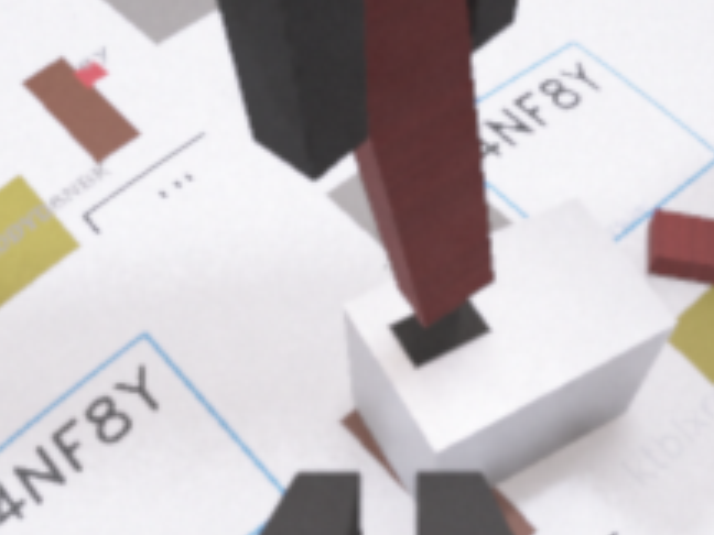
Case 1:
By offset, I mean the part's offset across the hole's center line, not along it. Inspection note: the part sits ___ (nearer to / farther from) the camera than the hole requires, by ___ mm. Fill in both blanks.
Farther from, 3.0 mm

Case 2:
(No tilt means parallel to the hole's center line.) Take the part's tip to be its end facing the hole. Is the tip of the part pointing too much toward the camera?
No

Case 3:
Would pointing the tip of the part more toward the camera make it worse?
No

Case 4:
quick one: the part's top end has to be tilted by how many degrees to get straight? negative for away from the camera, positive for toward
-7°

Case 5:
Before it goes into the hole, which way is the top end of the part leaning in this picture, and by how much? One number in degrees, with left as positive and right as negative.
8°

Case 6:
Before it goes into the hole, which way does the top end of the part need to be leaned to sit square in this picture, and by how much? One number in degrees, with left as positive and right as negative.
-8°

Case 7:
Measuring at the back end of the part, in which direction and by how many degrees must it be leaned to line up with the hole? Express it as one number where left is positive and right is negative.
-8°

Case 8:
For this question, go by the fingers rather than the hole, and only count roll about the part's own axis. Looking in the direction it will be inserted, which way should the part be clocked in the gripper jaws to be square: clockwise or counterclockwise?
Counterclockwise
